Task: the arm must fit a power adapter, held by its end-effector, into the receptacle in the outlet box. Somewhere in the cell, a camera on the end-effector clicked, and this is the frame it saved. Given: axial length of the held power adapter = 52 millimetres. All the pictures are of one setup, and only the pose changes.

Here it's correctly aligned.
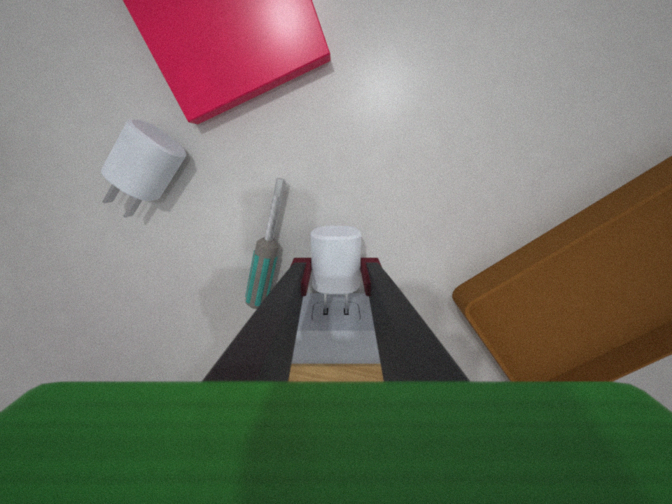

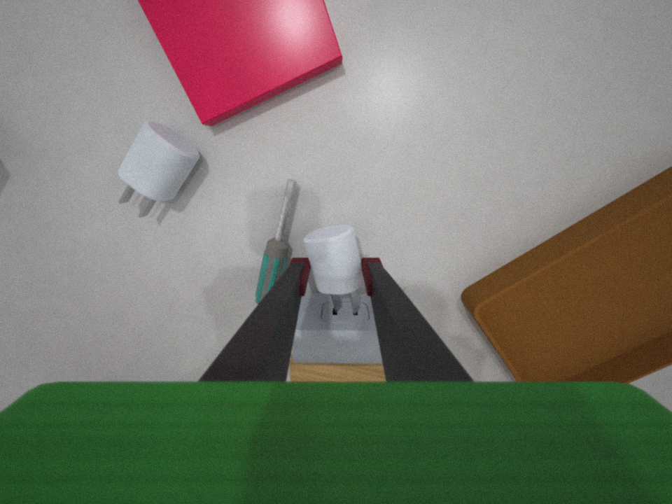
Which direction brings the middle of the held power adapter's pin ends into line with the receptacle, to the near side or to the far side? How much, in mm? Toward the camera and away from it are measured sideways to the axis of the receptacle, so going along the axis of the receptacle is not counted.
far side, 1 mm

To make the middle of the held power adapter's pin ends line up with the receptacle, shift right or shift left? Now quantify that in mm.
left, 1 mm

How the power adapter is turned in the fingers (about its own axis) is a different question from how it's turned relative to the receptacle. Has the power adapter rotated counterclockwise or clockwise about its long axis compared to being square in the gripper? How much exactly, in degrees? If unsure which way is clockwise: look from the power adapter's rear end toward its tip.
clockwise, 28°

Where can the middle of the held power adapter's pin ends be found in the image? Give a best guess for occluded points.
[347, 310]

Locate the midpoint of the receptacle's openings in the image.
[345, 311]

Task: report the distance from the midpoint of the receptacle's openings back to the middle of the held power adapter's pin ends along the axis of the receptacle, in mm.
2 mm

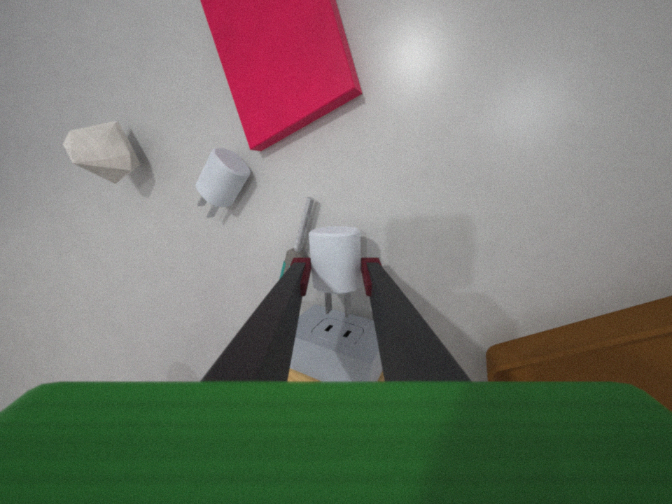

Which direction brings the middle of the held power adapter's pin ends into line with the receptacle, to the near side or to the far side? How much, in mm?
0 mm

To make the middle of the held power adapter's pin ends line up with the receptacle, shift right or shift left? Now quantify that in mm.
0 mm

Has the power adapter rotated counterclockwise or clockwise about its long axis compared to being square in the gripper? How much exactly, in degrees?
clockwise, 24°

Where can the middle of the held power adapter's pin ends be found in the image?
[338, 313]

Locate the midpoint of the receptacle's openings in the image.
[337, 330]

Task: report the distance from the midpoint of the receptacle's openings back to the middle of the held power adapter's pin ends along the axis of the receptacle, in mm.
12 mm

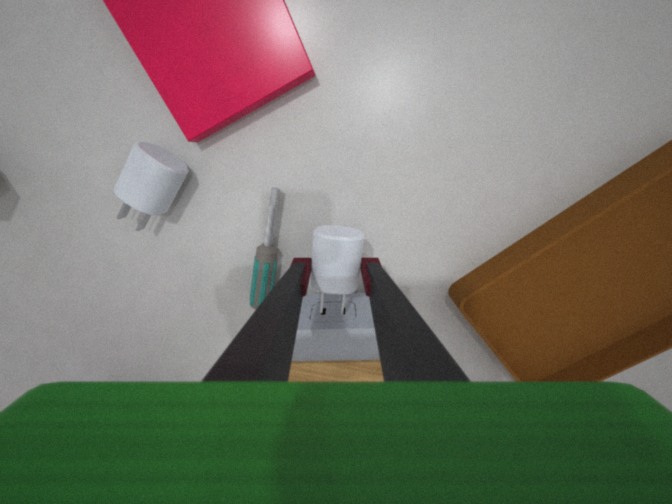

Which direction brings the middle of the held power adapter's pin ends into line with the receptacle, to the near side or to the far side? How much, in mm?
far side, 8 mm

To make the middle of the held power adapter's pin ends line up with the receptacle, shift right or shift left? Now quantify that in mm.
right, 1 mm

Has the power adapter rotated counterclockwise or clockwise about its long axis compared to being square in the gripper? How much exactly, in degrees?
0°

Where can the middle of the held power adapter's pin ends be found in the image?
[331, 311]

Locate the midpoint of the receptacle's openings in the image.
[333, 311]

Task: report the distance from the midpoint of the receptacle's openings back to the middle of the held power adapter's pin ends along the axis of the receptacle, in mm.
5 mm

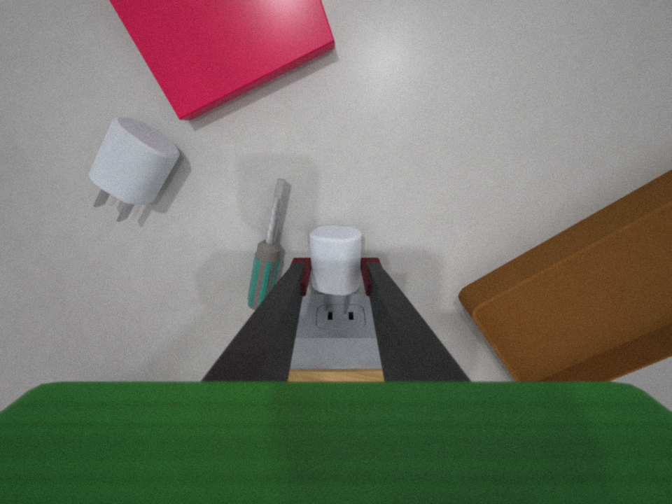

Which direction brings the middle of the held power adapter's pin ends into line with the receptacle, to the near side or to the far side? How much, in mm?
near side, 5 mm

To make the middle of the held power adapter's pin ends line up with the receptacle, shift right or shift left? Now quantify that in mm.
right, 3 mm

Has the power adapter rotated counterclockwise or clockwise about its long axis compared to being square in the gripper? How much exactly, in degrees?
clockwise, 16°

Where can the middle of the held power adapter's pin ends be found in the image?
[336, 310]

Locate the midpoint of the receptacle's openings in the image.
[340, 315]

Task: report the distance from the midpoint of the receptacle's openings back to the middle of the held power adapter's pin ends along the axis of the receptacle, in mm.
0 mm

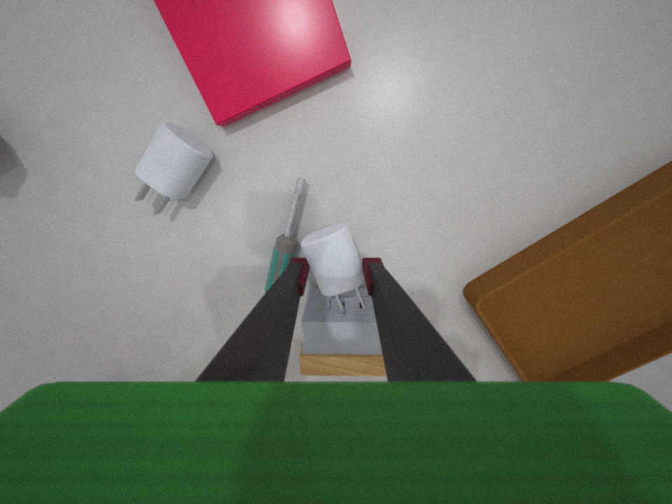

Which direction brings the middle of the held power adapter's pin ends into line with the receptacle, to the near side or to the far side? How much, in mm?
far side, 9 mm

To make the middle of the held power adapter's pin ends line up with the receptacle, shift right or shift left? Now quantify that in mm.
left, 1 mm

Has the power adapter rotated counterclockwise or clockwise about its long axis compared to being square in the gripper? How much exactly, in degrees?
0°

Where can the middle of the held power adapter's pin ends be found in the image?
[354, 309]

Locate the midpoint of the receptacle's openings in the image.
[352, 305]

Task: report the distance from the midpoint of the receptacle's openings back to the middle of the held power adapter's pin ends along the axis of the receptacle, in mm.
3 mm

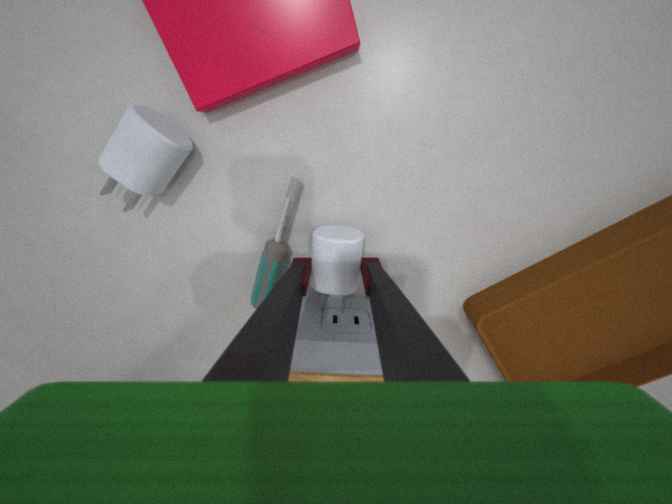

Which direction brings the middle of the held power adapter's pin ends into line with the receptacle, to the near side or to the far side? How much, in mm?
near side, 8 mm

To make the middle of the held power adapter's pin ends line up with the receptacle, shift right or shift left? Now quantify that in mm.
right, 9 mm

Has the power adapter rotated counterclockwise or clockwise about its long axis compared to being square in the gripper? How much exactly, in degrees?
clockwise, 5°

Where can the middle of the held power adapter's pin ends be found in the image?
[332, 309]

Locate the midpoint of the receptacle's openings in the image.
[345, 319]

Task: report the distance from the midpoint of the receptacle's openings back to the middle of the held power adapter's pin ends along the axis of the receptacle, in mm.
1 mm

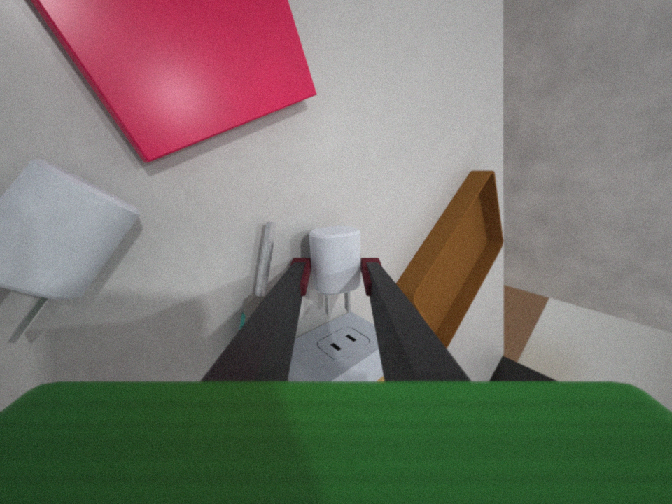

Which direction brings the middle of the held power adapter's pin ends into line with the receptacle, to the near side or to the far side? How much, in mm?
near side, 4 mm

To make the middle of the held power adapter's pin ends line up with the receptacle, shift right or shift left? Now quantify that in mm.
right, 3 mm

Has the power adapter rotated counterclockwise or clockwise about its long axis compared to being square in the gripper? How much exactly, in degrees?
counterclockwise, 18°

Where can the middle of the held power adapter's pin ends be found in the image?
[338, 312]

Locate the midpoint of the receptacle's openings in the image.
[343, 342]

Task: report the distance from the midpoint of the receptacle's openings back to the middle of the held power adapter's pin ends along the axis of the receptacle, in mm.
19 mm
